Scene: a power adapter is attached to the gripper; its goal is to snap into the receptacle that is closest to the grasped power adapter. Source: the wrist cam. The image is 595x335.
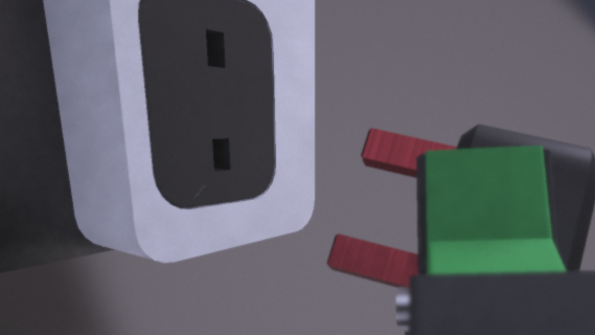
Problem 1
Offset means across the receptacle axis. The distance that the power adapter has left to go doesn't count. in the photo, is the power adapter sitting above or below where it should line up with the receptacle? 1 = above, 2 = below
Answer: 2
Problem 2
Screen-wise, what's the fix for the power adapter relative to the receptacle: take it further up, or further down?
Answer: Take it further up on the screen.
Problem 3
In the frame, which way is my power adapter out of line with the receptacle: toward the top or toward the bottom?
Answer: bottom
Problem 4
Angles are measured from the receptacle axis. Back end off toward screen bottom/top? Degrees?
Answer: Toward screen bottom, 7°
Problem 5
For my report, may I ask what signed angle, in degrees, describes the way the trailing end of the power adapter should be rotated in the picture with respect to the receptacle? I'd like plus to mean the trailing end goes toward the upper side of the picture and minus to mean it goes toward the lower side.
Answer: +7°
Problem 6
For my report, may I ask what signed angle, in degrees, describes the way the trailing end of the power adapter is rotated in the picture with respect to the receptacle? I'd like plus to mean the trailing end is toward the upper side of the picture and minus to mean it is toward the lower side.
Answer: -7°
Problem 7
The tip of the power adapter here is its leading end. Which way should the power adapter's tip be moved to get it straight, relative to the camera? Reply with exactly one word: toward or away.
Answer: away
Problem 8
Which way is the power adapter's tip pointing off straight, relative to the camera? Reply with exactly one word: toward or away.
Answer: toward
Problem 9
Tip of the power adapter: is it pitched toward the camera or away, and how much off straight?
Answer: Toward, 19°
